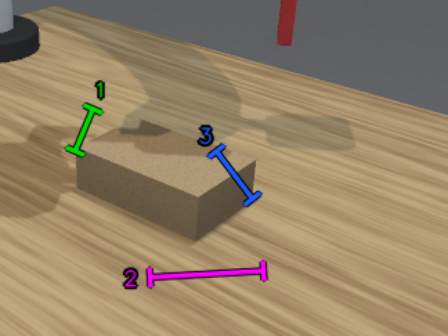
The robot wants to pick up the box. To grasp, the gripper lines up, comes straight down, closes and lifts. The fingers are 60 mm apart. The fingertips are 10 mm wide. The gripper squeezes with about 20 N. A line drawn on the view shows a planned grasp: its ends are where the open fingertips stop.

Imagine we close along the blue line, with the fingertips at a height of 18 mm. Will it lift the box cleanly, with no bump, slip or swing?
No
